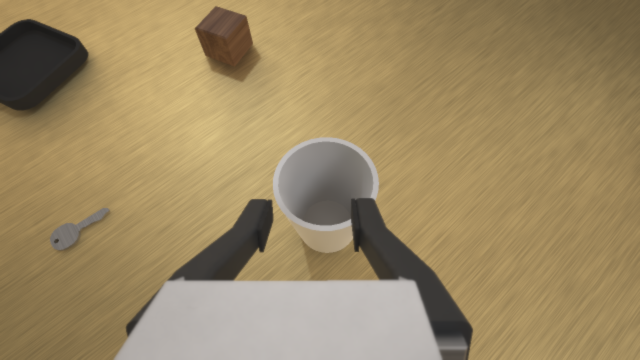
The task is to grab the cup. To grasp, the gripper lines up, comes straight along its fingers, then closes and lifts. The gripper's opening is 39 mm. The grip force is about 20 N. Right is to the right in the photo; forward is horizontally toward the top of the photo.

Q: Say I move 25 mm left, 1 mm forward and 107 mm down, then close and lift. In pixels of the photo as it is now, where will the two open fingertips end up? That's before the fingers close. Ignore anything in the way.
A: (261, 264) and (312, 264)

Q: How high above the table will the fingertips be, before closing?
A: 12 mm

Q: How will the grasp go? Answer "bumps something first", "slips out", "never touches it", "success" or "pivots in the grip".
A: never touches it

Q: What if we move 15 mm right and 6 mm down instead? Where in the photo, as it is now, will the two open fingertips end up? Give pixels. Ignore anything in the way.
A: (304, 213) and (380, 213)

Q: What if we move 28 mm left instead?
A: (217, 210) and (294, 209)

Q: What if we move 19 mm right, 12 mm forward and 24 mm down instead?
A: (312, 207) and (380, 206)

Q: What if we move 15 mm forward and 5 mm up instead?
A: (273, 177) and (350, 176)
